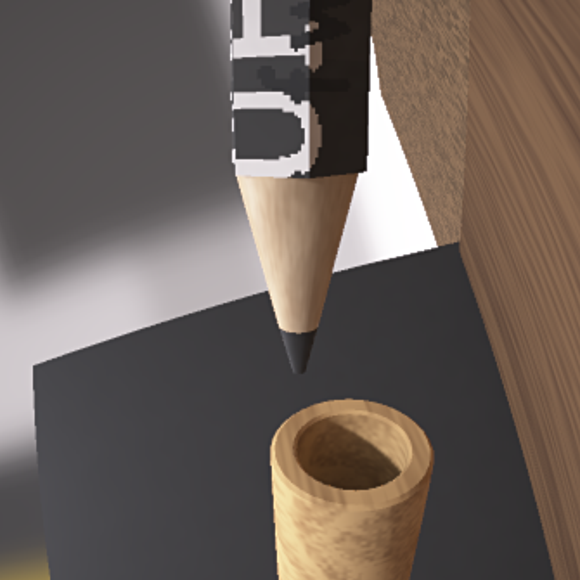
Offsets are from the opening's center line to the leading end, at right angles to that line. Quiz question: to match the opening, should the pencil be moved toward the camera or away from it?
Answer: Away from it

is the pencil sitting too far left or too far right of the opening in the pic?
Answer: too far left

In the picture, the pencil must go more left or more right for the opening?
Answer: More right

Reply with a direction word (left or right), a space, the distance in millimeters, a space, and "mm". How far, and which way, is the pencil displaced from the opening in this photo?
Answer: left 4.8 mm

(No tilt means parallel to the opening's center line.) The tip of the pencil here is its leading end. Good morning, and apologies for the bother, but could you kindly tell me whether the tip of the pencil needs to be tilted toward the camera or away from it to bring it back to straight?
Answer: Away

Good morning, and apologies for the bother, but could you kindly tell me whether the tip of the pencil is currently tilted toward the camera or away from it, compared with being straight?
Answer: Toward

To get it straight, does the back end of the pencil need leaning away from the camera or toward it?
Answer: Toward the camera
